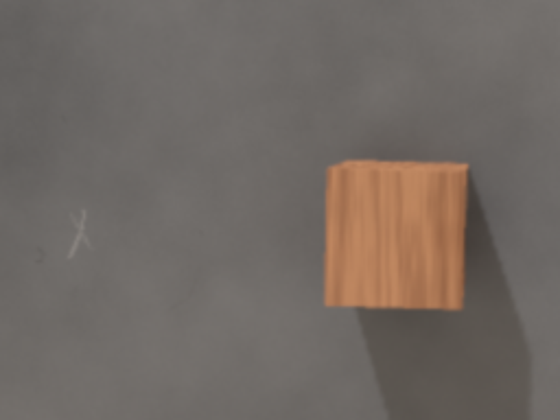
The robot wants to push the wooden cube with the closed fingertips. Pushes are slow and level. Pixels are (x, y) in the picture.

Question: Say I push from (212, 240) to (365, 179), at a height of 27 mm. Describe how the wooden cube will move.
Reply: It slides, and turns clockwise by about 30° (seen from above).
